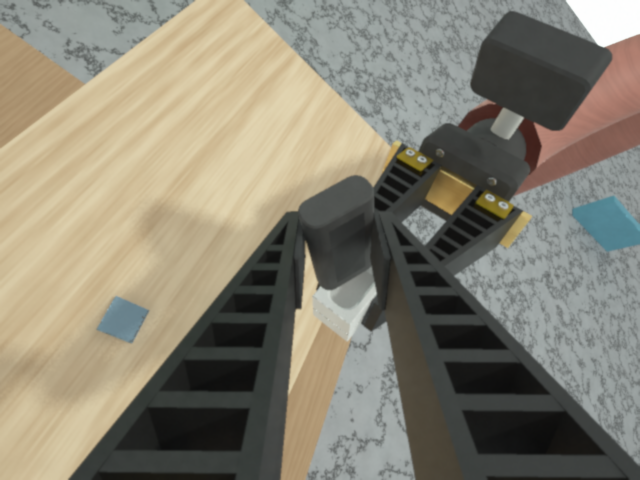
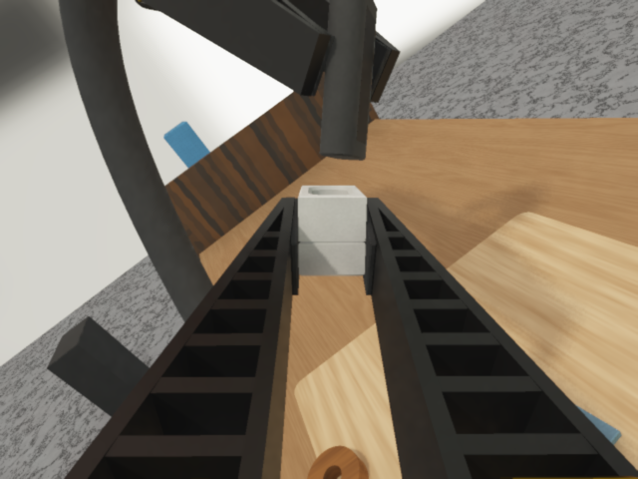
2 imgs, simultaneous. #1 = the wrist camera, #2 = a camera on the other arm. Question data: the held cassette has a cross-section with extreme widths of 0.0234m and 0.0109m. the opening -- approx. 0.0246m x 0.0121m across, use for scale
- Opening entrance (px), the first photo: (354,281)
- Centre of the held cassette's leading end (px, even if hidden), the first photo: (344,269)
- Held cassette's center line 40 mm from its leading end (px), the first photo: (337,214)
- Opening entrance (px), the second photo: (330,190)
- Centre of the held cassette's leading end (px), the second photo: (343,157)
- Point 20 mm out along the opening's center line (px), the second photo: (330,125)
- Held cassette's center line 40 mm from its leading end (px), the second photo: (353,25)
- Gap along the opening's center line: 10.2 mm
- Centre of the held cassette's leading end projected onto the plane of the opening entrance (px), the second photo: (343,189)
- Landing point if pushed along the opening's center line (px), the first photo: (343,279)
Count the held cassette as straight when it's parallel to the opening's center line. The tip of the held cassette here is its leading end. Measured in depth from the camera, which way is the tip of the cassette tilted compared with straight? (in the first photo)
Away from the camera
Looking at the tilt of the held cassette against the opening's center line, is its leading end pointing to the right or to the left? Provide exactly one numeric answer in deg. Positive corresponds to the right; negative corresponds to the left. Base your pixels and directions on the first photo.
+5
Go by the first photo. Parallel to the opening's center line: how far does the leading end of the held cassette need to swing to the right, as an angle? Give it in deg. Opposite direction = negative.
-5
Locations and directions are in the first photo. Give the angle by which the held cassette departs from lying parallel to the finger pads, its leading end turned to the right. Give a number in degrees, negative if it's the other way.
+6
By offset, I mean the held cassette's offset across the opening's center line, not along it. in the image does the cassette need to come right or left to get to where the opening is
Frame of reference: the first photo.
right
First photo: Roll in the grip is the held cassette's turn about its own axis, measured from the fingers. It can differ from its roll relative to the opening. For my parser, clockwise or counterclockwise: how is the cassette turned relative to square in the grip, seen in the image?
counterclockwise
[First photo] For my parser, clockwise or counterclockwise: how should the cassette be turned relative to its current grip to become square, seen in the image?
clockwise
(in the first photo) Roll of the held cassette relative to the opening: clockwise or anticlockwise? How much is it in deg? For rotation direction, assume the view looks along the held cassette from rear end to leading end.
Clockwise, 20°
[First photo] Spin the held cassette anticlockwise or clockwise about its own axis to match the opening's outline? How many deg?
Anticlockwise, 20°
